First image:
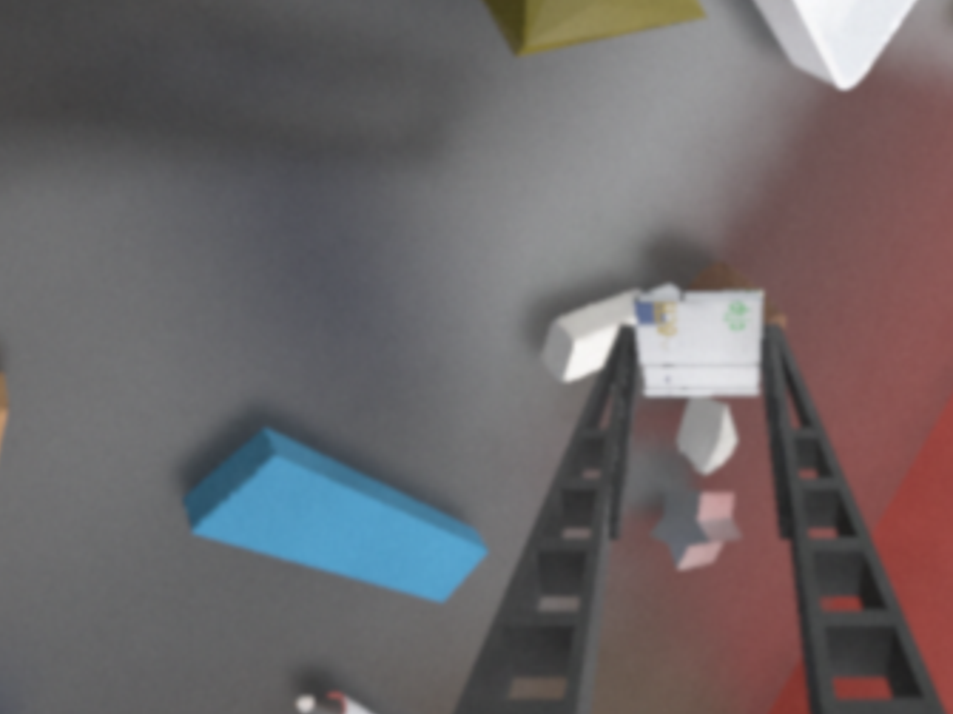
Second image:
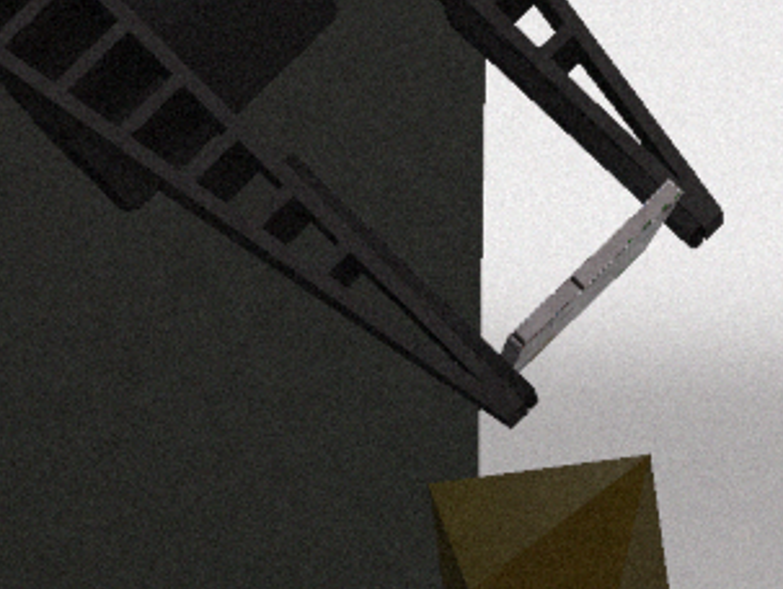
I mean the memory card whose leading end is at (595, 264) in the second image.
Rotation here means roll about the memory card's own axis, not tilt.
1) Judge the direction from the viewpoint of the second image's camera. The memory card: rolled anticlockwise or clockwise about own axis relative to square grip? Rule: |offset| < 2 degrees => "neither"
neither
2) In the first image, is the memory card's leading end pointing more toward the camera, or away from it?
Away
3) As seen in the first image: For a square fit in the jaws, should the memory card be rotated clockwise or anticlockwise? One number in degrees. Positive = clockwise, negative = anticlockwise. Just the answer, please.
0.0
